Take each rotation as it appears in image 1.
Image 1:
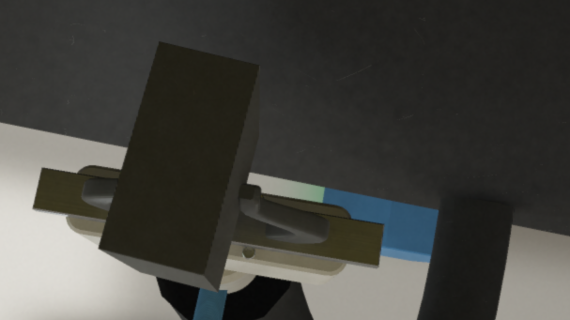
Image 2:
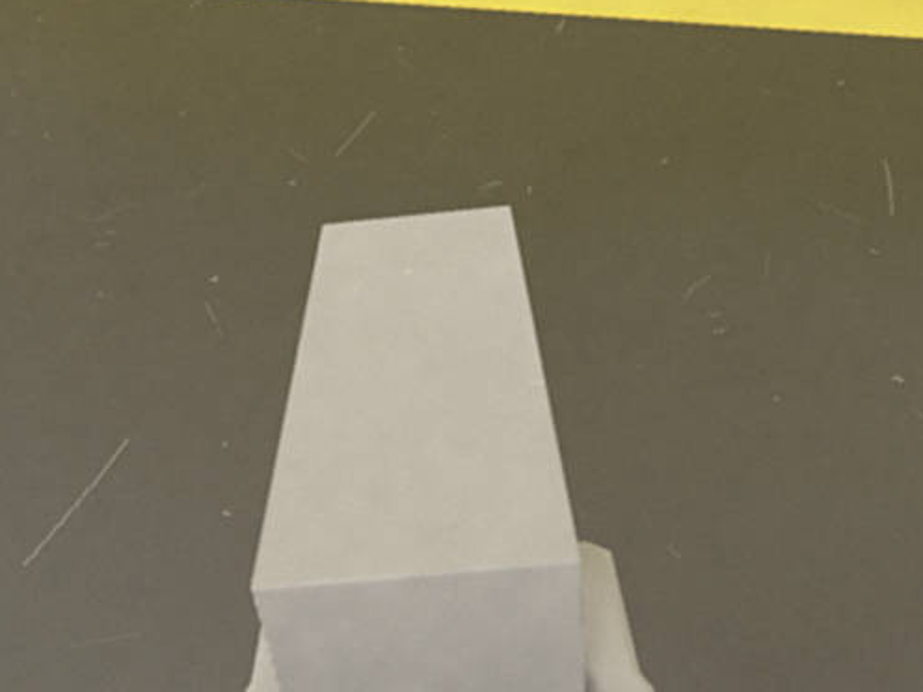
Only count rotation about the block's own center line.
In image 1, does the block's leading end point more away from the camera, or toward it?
Toward
